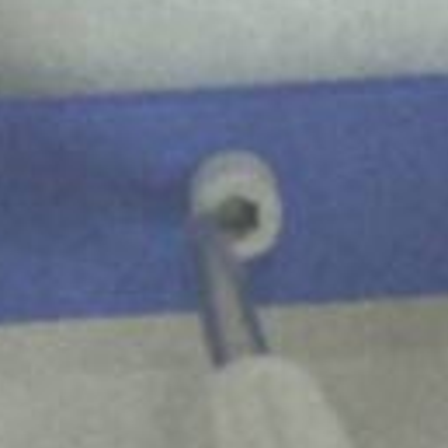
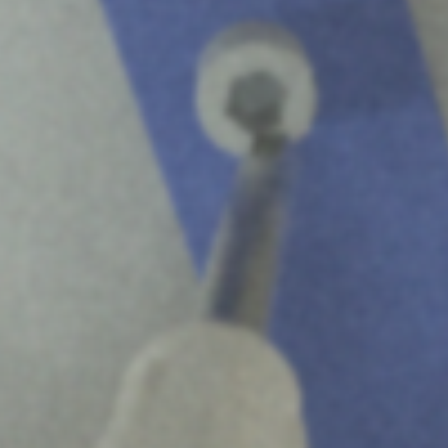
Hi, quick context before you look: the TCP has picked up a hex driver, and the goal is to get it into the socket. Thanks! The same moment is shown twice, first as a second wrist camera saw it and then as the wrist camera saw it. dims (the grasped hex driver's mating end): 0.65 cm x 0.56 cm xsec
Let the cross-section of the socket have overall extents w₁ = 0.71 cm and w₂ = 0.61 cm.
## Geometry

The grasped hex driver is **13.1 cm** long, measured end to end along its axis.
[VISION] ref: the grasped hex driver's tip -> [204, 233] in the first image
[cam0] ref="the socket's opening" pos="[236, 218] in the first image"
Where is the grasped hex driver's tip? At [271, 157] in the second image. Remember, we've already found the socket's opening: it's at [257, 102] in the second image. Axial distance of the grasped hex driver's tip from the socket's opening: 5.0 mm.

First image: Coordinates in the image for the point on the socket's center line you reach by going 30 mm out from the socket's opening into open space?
[247, 314]
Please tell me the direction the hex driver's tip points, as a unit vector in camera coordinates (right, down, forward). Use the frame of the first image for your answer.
[-0.13, -0.45, 0.88]
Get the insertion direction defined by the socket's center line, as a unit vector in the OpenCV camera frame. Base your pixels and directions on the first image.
[-0.08, -0.55, 0.83]
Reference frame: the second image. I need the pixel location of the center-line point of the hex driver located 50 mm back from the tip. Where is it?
[228, 335]
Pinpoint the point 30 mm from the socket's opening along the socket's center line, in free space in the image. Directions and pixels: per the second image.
[271, 198]
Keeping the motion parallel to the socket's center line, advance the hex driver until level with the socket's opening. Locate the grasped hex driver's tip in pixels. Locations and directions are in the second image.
[268, 142]
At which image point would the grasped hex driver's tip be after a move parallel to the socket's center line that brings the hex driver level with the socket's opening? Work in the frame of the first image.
[203, 219]
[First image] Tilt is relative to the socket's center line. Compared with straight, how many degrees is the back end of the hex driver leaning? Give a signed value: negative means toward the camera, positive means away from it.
-6.0°
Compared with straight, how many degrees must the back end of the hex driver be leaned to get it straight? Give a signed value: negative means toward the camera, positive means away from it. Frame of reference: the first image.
+6.0°
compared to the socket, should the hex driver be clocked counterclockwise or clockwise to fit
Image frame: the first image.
counterclockwise
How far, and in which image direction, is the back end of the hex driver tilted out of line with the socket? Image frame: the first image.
3.6° to the right
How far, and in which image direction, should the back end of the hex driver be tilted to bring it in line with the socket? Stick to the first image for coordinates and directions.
3.6° to the left
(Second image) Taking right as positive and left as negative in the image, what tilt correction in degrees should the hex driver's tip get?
-6.6°
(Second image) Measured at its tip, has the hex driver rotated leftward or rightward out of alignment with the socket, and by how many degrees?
Rightward, 6.6°
